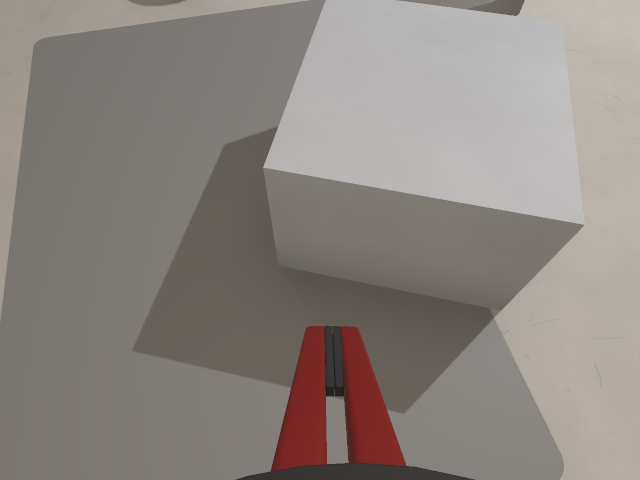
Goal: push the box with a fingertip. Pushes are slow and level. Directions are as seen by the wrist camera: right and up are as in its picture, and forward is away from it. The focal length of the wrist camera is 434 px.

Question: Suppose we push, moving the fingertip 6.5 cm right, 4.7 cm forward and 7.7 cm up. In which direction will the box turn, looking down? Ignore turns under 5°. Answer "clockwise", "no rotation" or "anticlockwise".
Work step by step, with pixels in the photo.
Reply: The push goes from (332, 330) to (476, 134).
In the photo, it goes mostly up.
The center of mass is at (414, 149). Projected to the push's height, it's at (425, 107).
The push's line passes right of the center of mass.
Pushing up, right of the center of mass, turns it counterclockwise.
Answer: anticlockwise

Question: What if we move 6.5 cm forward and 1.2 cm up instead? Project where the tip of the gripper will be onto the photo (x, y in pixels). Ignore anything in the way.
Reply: (328, 278)

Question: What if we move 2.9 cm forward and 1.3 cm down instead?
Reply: (330, 348)

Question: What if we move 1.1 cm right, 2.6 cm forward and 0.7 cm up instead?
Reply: (356, 299)

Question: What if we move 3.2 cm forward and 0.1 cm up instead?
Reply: (329, 311)

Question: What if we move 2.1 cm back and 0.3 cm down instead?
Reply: (334, 355)

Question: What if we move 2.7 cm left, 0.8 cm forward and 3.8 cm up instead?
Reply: (255, 218)

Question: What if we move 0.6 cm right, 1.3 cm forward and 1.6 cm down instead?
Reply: (346, 366)

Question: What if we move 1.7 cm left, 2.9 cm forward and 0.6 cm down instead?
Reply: (287, 330)
